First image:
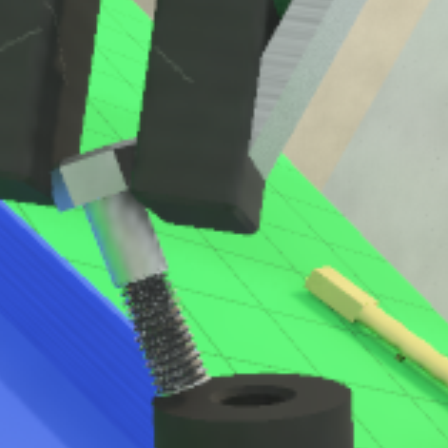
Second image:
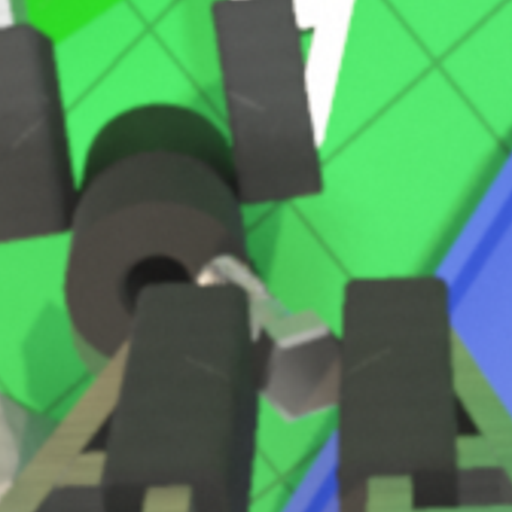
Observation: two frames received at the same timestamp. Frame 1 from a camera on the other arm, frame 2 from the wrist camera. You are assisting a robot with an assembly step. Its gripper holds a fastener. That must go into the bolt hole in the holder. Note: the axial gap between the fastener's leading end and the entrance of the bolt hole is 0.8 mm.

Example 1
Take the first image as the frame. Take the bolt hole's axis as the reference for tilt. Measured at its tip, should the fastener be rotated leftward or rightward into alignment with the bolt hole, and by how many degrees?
Leftward, 17°

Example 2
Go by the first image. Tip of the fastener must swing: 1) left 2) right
1

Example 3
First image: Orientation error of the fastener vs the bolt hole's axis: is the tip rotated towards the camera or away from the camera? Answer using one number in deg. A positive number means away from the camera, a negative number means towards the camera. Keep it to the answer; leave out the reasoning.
-5
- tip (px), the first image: (183, 387)
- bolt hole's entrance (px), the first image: (253, 395)
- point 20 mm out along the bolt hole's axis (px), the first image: (242, 161)
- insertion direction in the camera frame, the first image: [0.00, 0.96, 0.27]
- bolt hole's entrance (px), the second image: (158, 287)
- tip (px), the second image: (222, 280)
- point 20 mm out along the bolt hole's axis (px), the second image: (157, 387)
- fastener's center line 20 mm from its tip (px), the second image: (305, 371)
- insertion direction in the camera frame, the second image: [-0.23, -0.33, 0.91]
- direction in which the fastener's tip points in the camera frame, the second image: [-0.52, -0.32, 0.79]
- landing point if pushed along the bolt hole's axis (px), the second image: (221, 276)
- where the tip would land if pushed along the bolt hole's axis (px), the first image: (184, 397)

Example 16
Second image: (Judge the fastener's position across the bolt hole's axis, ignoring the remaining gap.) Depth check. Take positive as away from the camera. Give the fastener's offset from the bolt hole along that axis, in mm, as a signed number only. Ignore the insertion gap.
-0.8
